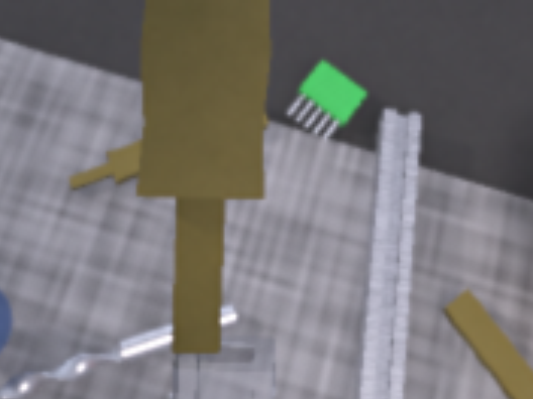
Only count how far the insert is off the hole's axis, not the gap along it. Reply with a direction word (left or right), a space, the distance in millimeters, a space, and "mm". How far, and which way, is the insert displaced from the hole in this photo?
left 2.4 mm
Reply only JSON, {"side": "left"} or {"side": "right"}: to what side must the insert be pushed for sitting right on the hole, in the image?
{"side": "right"}
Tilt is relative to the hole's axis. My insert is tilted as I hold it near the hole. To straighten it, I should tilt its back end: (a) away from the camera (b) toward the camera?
a
